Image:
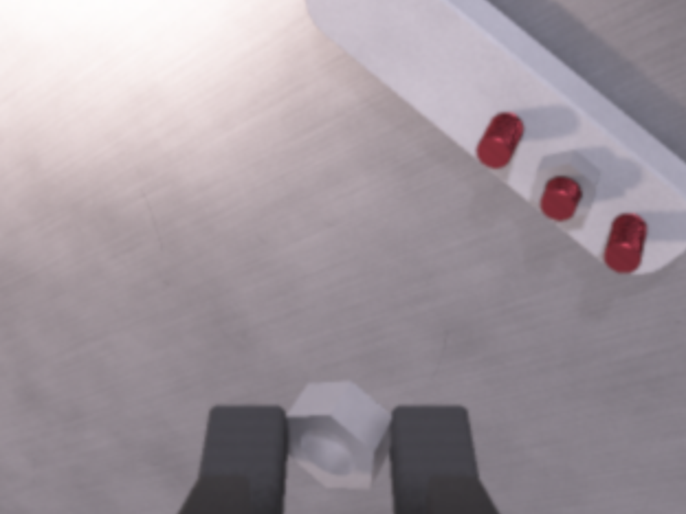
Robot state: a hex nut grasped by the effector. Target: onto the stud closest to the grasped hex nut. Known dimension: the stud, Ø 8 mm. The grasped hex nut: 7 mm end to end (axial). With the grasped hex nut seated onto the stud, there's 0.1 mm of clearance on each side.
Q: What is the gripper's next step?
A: Tilt the hex nut's tail end 2° right, pivoting on its leading end. Move the hex nut 0.5 mm right. Then slide it straight on.
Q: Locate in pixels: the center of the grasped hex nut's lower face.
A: (349, 416)
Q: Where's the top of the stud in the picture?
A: (493, 153)
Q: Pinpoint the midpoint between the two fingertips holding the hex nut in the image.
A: (338, 432)
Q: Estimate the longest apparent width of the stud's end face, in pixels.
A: 37
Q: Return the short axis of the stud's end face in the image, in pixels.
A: 31
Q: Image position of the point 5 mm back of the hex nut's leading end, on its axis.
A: (334, 442)
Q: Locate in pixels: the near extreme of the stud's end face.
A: (500, 140)
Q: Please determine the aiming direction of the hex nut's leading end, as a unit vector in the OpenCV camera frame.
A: [0.43, -0.47, 0.77]
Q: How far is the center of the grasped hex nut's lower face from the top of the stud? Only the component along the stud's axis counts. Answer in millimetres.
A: 79.3 mm
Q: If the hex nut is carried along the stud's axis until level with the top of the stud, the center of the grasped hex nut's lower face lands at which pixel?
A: (491, 151)
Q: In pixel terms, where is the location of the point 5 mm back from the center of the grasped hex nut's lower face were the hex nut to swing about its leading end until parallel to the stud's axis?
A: (335, 442)
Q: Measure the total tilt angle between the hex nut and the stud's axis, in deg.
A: 3
